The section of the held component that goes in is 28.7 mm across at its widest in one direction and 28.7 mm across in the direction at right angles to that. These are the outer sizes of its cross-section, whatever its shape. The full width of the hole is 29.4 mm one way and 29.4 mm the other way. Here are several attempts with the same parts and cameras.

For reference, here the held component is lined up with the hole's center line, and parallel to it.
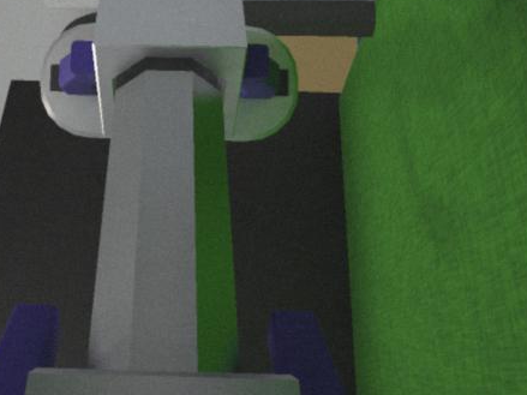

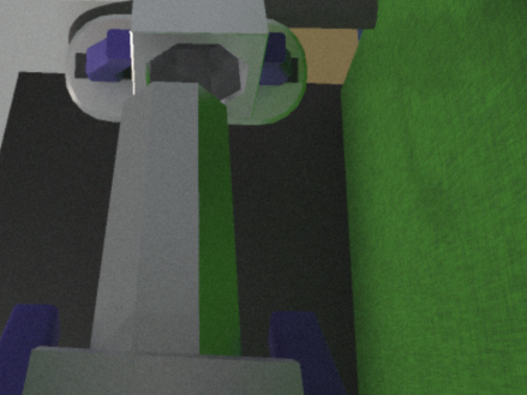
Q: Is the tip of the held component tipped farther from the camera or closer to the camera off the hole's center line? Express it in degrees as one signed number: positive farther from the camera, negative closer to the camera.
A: 6.7
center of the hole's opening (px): (196, 78)
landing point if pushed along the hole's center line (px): (175, 68)

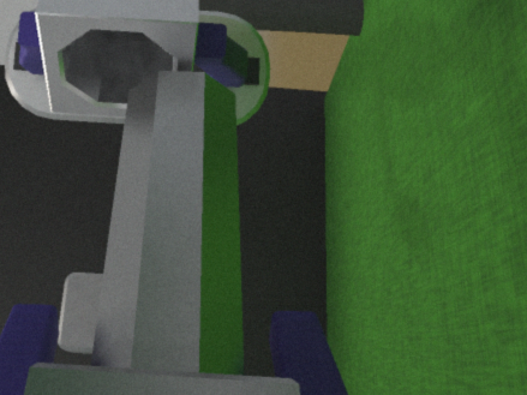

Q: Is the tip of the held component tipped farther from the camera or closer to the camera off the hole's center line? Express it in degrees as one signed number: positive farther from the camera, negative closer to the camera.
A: 0.6
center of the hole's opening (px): (117, 72)
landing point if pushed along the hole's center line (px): (182, 99)

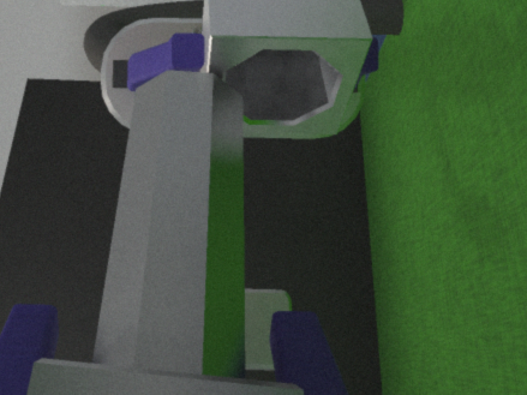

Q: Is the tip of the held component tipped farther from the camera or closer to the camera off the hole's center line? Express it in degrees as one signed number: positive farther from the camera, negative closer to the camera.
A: 0.6
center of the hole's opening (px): (279, 90)
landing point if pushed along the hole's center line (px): (188, 103)
